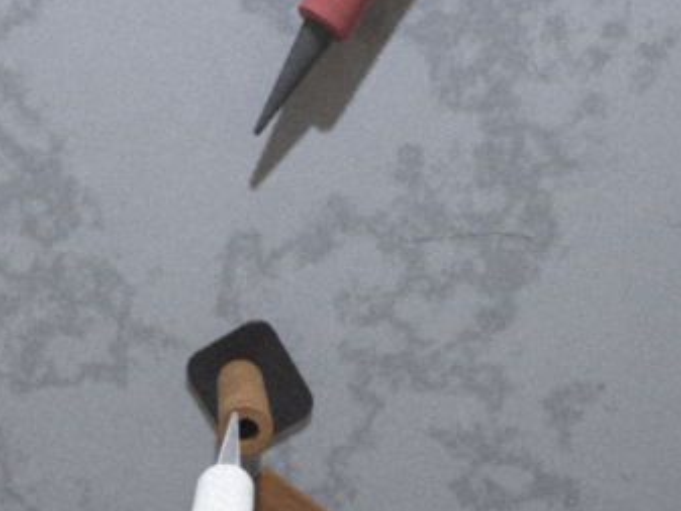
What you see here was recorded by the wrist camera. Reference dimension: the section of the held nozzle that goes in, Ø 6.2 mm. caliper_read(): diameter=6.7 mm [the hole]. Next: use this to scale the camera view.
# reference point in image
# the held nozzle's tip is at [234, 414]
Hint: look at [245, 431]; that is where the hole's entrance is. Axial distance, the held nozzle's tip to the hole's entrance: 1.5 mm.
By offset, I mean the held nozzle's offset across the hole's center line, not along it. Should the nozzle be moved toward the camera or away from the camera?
away from the camera

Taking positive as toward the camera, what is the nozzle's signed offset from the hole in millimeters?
+5.1 mm

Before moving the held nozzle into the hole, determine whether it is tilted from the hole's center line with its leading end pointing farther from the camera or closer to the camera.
Closer

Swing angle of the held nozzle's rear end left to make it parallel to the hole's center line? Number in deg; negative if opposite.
-4

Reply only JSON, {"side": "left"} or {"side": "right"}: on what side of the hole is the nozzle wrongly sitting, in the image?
{"side": "left"}

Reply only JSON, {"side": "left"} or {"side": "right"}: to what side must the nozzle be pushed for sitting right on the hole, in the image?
{"side": "right"}

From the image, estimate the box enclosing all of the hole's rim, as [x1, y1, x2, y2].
[232, 418, 259, 443]

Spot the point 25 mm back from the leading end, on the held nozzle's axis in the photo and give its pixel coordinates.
[230, 451]

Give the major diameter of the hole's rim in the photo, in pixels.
27

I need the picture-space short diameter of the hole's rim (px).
26

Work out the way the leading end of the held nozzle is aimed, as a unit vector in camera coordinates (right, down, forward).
[0.06, -0.33, 0.94]

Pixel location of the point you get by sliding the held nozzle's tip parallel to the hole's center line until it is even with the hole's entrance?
[234, 412]

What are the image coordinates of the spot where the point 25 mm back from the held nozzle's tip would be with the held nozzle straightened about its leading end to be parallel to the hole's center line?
[237, 447]
